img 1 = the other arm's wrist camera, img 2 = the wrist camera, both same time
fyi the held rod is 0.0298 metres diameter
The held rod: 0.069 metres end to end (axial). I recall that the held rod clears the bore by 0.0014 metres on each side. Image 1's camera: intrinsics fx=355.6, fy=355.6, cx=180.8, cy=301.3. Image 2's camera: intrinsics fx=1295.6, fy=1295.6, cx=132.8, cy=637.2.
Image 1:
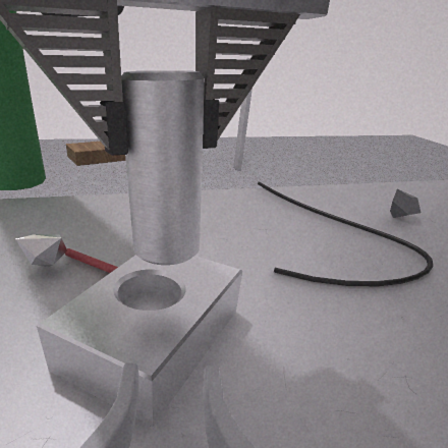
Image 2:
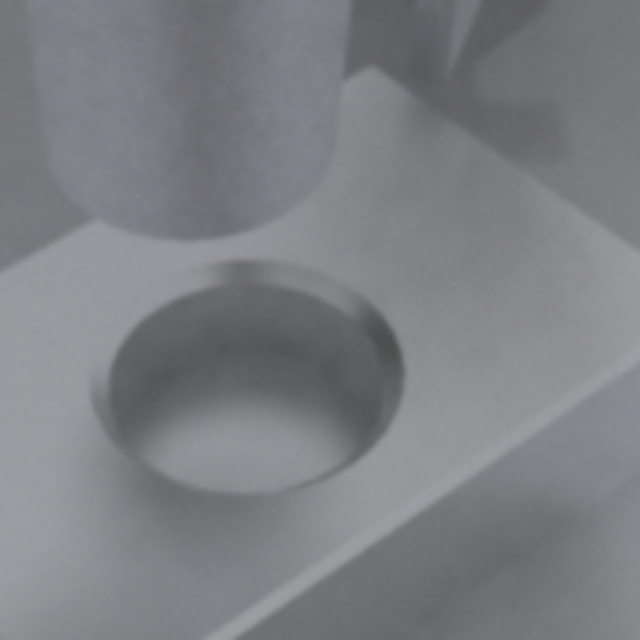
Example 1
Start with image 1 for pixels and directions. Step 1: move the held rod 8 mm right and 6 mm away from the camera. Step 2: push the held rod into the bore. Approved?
No. That move goes the wrong way. Swing the held rod's tail end 2° right and 2° towards the camera, pivoting on its tip. Shift the held rod 8 mm left and 6 mm away from the camera. Then push it straight in.
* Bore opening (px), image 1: (149, 288)
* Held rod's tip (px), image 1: (166, 251)
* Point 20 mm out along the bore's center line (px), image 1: (149, 253)
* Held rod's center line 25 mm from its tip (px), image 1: (165, 197)
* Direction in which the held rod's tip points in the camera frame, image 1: [0.00, 0.82, 0.57]
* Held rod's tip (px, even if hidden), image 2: (190, 149)
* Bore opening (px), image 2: (245, 370)
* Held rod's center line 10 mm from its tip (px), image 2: (189, 67)
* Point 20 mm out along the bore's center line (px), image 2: (246, 237)
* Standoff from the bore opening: 24 mm
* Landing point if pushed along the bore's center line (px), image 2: (197, 319)
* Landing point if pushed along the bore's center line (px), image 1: (166, 295)
